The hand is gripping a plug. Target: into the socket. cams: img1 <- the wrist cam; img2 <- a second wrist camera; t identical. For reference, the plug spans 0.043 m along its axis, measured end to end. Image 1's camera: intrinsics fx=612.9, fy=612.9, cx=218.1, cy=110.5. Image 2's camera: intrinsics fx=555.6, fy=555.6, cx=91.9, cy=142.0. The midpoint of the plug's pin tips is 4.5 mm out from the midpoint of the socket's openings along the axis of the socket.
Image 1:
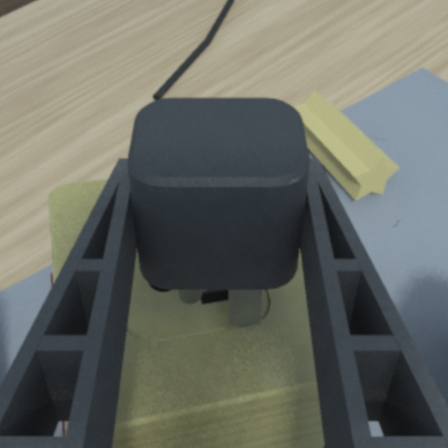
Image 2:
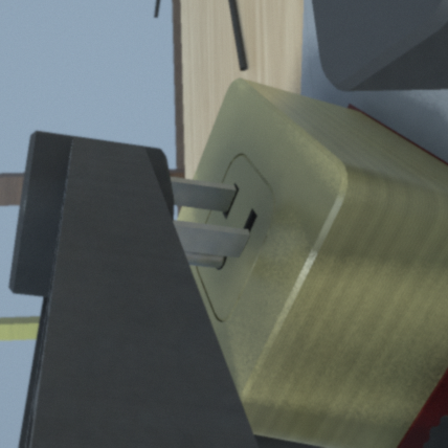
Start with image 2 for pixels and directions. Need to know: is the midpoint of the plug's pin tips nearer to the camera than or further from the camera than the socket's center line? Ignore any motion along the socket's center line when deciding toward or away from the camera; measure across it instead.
nearer
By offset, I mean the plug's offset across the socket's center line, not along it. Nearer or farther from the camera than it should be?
nearer
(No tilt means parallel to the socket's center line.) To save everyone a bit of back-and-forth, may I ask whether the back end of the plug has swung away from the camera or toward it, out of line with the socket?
Away
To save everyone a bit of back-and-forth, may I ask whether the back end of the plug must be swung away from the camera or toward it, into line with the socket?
Toward
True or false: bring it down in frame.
False
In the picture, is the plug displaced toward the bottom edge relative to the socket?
Yes
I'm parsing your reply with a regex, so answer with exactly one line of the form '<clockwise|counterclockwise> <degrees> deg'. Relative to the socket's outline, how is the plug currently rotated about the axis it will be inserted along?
clockwise 16 deg
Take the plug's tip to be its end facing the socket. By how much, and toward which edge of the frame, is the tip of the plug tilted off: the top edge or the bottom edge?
6° toward the top edge
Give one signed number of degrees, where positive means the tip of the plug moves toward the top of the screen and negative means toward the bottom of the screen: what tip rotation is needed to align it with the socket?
-6
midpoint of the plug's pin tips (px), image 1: (218, 296)
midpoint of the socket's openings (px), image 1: (188, 275)
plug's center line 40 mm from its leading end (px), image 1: (218, 149)
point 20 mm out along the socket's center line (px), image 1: (196, 211)
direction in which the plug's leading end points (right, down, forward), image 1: [0.00, 0.80, 0.59]
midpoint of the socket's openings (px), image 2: (230, 233)
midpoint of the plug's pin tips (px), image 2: (230, 238)
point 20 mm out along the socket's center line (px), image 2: (146, 213)
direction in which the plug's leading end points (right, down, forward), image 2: [0.98, 0.14, 0.10]
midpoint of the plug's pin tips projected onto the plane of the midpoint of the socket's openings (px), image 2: (250, 243)
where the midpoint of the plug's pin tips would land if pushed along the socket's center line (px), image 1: (216, 309)
